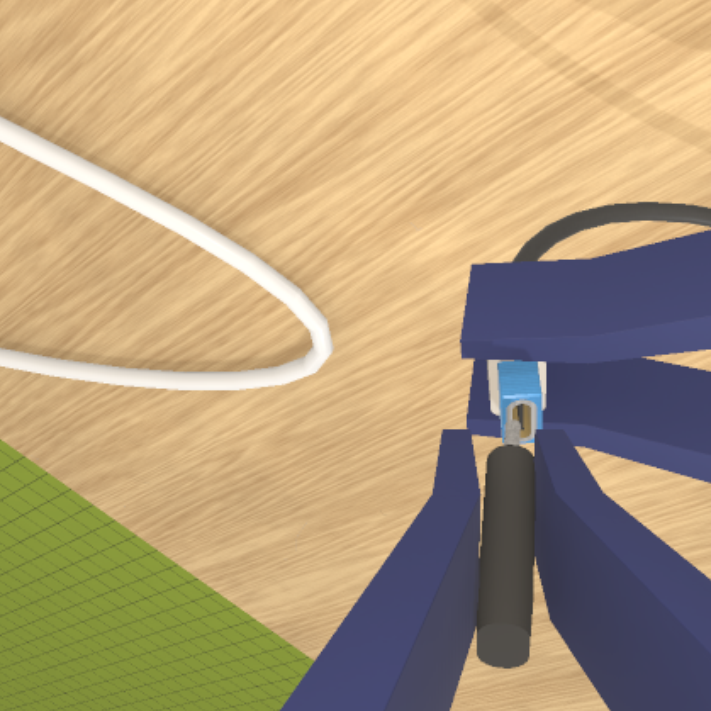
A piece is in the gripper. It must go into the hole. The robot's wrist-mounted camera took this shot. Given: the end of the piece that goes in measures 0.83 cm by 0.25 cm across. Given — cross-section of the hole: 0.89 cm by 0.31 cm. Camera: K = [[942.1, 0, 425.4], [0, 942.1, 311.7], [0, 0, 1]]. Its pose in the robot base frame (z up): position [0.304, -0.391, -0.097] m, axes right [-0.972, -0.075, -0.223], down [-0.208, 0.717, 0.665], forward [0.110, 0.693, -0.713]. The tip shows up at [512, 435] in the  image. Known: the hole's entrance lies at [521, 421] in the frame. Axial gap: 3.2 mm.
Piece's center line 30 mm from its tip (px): [505, 595]
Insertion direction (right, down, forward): [-0.01, -0.69, 0.73]
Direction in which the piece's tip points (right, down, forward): [0.10, -0.65, 0.76]
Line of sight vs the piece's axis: 47.7°
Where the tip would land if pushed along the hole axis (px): [510, 420]
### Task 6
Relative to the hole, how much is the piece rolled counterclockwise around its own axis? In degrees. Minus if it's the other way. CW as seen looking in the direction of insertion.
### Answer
-2.6
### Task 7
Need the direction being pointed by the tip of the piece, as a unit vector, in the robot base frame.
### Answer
[0.12, 0.05, -0.99]
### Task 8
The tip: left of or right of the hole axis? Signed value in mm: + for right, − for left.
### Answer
-2
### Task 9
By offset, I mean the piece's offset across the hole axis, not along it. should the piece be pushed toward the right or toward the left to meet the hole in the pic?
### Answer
toward the right
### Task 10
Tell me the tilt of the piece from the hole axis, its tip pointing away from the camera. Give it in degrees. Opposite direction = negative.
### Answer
+3.7
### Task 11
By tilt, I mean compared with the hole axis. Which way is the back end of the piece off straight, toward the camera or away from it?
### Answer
Toward the camera, by 3.7°.
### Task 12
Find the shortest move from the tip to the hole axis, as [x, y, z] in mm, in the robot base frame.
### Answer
[-1.8, 0.0, -0.4]
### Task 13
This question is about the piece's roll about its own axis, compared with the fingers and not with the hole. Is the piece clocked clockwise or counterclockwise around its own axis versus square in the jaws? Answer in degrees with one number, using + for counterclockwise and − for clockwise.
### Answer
+2.3
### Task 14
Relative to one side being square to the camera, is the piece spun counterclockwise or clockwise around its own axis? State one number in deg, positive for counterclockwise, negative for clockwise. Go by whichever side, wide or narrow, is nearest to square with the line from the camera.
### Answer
+0.2
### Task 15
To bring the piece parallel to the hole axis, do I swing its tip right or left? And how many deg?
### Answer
Left, 6.3°
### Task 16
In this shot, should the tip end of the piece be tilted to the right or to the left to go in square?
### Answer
It should be tilted to the left.
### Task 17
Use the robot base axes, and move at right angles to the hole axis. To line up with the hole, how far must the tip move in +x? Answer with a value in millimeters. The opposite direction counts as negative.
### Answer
-2
